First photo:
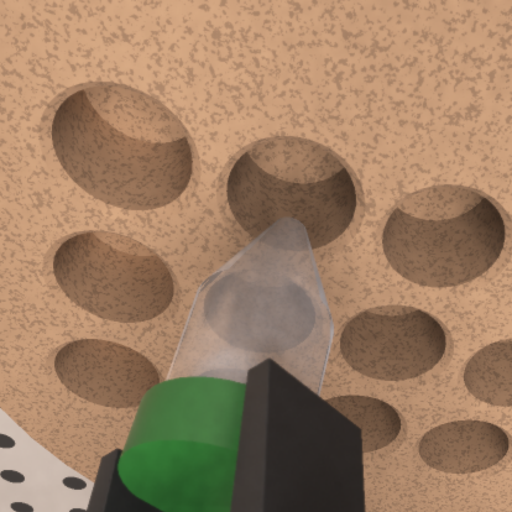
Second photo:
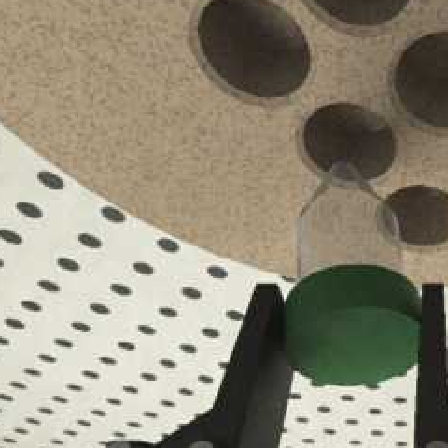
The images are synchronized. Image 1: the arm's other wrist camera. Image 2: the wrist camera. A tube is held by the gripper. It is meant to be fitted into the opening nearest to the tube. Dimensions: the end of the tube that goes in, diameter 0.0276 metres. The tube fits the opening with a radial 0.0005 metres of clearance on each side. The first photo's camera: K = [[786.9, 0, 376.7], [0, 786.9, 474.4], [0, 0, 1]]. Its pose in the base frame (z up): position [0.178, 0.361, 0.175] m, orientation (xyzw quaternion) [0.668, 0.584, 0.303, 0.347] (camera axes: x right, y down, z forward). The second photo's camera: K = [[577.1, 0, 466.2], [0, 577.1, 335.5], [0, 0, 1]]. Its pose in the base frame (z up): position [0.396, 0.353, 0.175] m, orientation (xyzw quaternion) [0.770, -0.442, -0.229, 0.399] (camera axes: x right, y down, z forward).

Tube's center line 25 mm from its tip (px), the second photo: (347, 231)
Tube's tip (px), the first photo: (290, 229)
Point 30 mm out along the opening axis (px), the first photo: (281, 298)

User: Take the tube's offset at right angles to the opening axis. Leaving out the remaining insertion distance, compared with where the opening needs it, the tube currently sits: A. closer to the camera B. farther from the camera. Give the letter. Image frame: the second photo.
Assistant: B
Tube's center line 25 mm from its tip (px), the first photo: (264, 319)
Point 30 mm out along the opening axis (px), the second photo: (336, 217)

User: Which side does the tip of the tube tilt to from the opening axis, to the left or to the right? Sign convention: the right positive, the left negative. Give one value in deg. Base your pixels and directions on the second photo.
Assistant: -10
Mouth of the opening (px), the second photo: (349, 148)
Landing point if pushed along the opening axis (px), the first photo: (293, 200)
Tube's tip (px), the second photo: (342, 171)
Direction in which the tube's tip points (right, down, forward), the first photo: [0.15, -0.86, 0.49]
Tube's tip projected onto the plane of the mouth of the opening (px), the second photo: (346, 149)
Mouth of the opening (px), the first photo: (291, 204)
